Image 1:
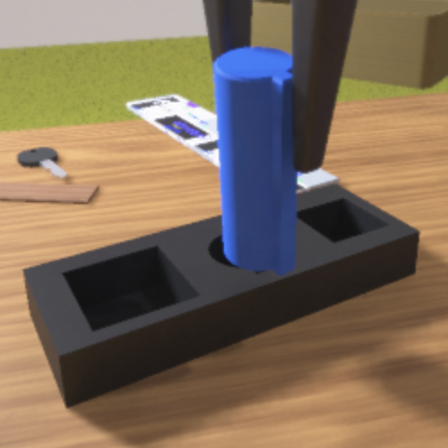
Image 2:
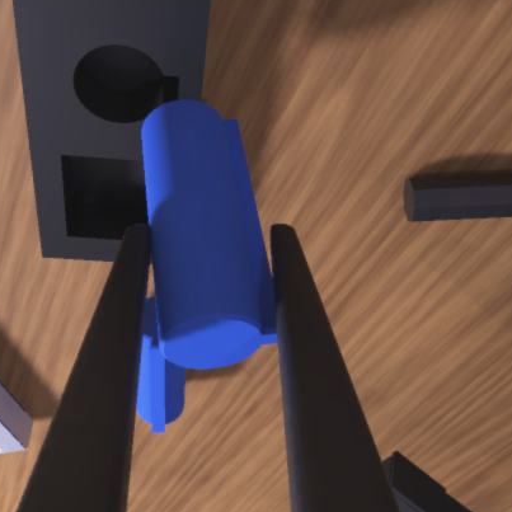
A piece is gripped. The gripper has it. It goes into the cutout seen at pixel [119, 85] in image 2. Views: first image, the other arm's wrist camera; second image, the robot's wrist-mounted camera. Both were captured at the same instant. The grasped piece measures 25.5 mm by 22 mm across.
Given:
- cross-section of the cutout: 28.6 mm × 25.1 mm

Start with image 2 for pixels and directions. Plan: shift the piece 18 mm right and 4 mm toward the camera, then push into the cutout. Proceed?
No. That move goes the wrong way. Tilt the piece's tail end 8° left and 6° toward the camera, pivoting on its tip. Roll it 6° clockwise, as seen from its tail end. Shift the piece 18 mm left and 4 mm toward the camera. Then guide it straight in.
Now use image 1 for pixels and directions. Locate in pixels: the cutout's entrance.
[243, 248]
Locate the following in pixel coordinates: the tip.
[258, 249]
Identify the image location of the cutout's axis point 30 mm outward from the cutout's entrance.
[242, 171]
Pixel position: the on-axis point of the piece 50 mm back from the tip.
[255, 111]
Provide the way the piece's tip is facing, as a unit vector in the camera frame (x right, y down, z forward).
[0.05, 0.86, 0.51]
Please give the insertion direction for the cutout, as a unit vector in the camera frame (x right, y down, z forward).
[0.02, 0.93, 0.36]
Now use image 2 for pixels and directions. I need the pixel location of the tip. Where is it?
[182, 129]
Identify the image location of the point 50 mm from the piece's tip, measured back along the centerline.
[204, 285]
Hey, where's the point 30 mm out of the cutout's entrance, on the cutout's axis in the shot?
[106, 154]
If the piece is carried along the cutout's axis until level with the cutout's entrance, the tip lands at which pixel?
[184, 106]
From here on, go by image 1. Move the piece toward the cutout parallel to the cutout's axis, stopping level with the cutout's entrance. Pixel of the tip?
[258, 277]
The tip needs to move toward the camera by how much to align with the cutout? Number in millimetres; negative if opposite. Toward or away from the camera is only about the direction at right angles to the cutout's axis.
-18
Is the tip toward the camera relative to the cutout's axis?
yes
